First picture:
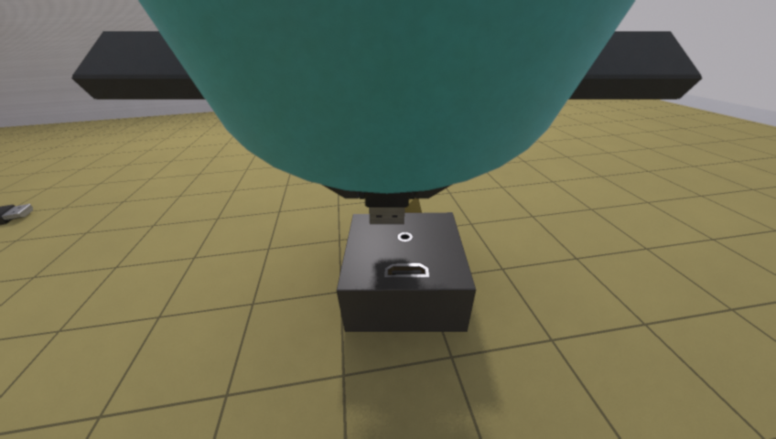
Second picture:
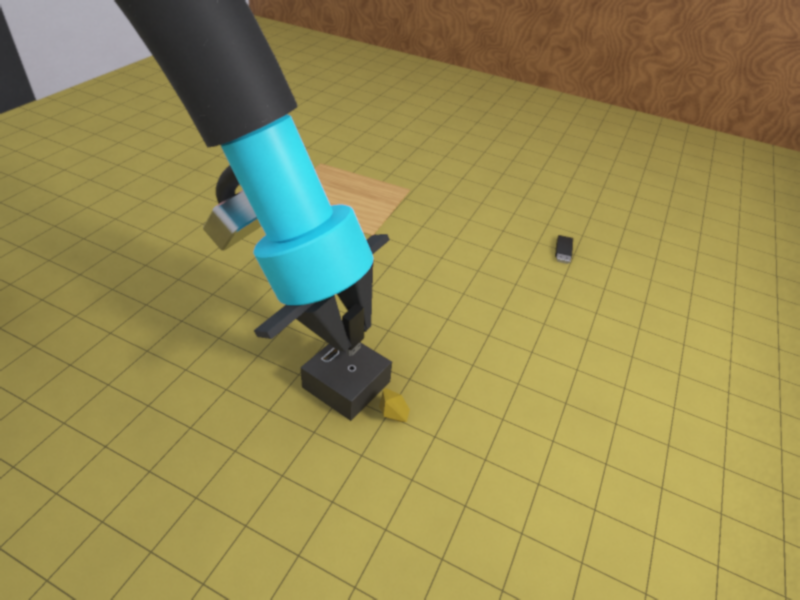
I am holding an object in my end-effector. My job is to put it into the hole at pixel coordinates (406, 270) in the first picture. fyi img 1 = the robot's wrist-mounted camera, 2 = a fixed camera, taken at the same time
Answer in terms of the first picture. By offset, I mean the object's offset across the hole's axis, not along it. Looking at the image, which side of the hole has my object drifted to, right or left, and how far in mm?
Left, 7.3 mm
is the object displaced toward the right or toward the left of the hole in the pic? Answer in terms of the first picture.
toward the left
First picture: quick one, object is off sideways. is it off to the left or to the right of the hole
to the left
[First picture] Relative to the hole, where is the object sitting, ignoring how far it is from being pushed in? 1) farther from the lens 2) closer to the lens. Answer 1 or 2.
1
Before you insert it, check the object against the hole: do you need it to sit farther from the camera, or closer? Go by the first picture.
Closer
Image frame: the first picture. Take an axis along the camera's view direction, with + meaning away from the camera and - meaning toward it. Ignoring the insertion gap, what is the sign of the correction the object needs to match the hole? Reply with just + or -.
-
